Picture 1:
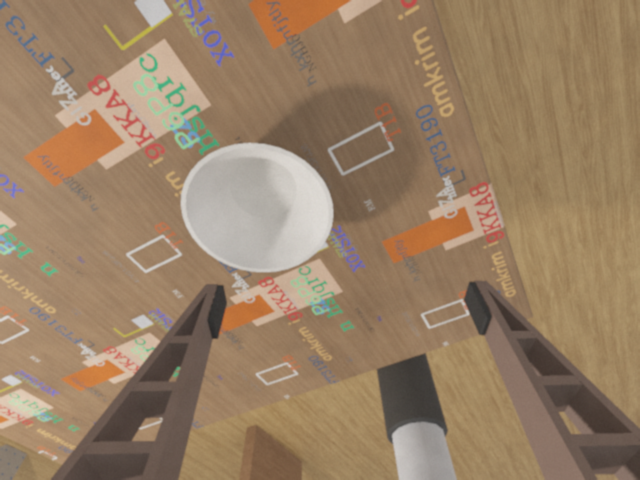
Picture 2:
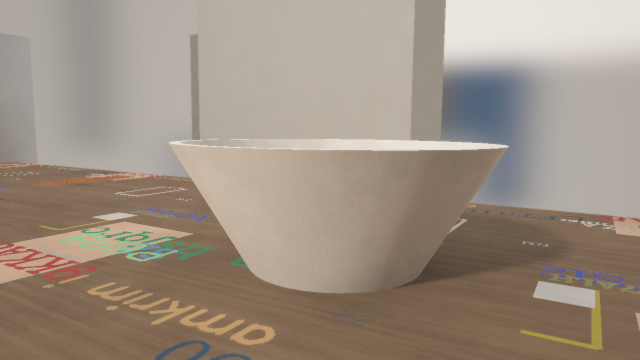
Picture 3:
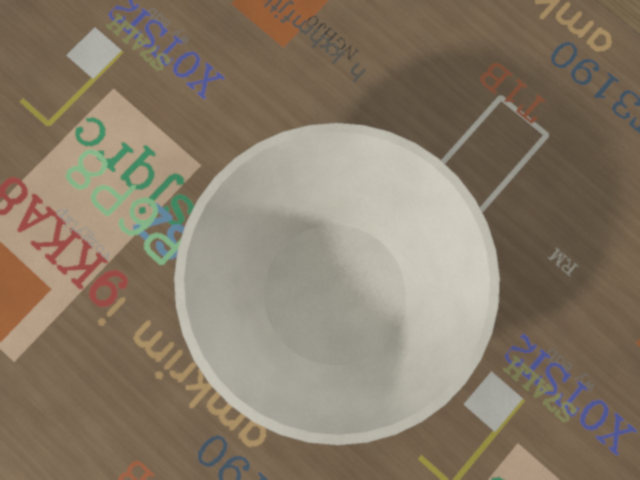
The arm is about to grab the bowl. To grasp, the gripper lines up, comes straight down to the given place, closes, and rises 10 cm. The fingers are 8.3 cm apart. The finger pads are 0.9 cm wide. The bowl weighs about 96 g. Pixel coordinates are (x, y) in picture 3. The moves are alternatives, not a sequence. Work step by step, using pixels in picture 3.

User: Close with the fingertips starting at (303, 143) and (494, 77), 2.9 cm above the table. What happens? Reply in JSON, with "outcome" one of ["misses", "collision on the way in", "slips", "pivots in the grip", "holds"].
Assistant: Way in: a finger hits the bowl at (301, 129).
Answer: {"outcome": "collision on the way in"}

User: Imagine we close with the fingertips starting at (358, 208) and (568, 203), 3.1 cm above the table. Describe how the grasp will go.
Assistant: Way in: clear.
The fingers overlap it by 1.5 cm from their tips.
Width at the pads: 1.9 cm
Once gripped, the pads press on it about 20° from head-on.
Weight: about 96 g
Center of mass: (335, 288), 5.4 cm horizontally from the middle of where it's gripped
That's more twist than the pads can resist.
Answer: It swings in the fingers, since they grip too far from its center of mass.
